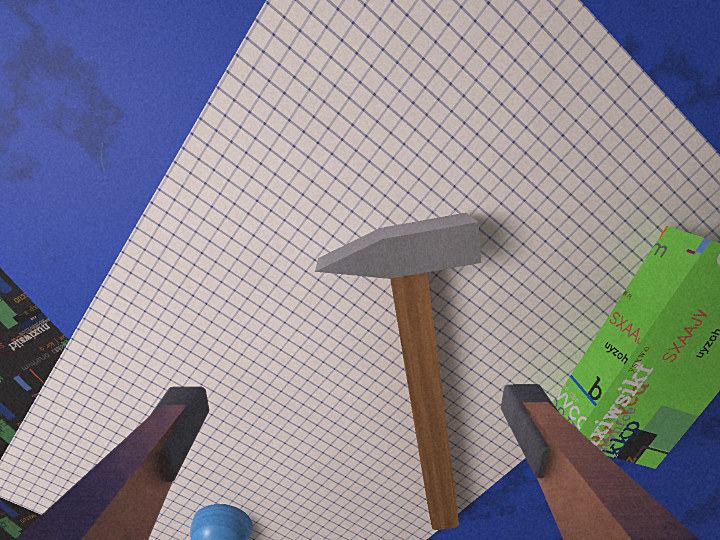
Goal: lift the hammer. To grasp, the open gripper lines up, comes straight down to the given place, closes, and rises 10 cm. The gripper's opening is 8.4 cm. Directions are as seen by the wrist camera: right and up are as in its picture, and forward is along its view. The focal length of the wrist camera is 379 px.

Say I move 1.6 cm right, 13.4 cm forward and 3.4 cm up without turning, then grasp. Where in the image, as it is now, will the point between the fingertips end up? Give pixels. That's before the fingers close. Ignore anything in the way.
(382, 274)

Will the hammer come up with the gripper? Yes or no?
Yes

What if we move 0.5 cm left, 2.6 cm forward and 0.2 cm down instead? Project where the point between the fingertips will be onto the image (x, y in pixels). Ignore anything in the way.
(342, 378)

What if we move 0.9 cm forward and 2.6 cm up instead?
(356, 305)

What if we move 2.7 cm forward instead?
(356, 372)

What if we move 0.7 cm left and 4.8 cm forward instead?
(339, 358)

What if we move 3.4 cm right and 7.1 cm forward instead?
(429, 348)

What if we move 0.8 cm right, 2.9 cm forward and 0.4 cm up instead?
(379, 360)

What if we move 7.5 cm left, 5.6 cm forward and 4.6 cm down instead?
(184, 460)

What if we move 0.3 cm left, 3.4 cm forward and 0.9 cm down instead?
(349, 391)
